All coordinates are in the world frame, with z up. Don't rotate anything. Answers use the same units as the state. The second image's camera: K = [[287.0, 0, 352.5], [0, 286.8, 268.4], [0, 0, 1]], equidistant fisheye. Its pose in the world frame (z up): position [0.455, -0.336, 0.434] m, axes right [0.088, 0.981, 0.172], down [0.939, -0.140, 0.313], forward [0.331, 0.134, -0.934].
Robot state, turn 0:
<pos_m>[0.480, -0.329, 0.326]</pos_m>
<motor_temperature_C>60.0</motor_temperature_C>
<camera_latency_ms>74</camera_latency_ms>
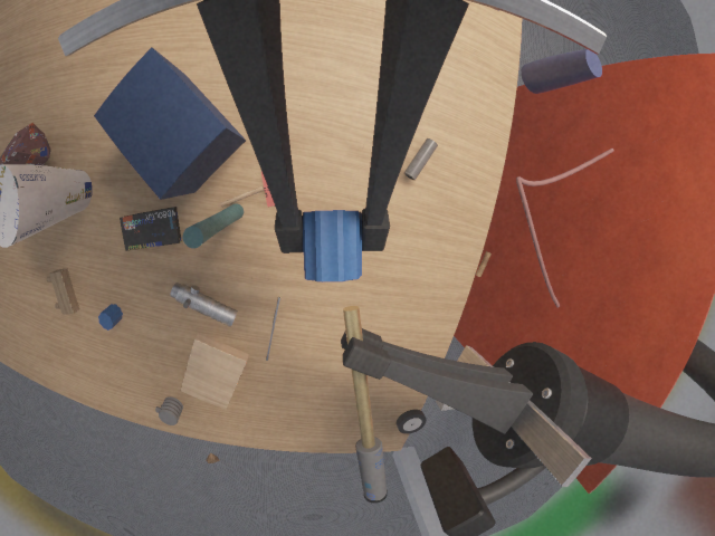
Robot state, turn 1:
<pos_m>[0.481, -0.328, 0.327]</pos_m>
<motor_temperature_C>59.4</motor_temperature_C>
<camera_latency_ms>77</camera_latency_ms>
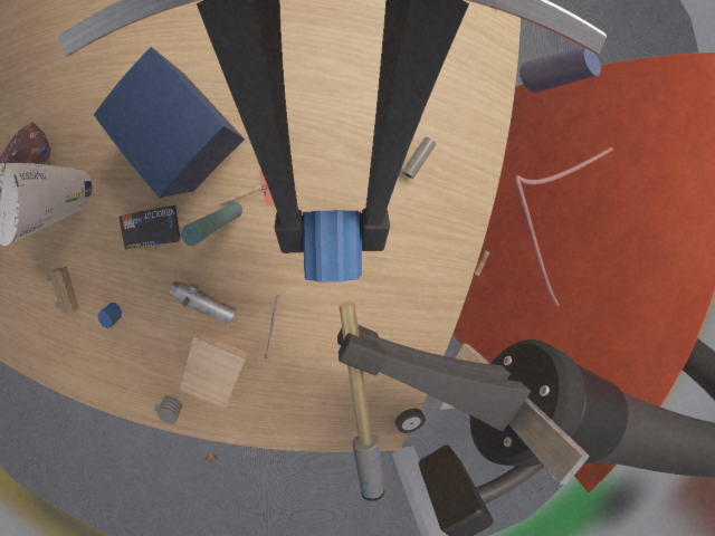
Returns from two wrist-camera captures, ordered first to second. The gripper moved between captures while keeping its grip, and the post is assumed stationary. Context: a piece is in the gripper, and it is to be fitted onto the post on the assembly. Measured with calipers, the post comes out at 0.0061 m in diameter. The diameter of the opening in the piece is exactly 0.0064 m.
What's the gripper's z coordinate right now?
0.327 m
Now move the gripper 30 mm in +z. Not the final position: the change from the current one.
[0.000, 0.000, 0.030]
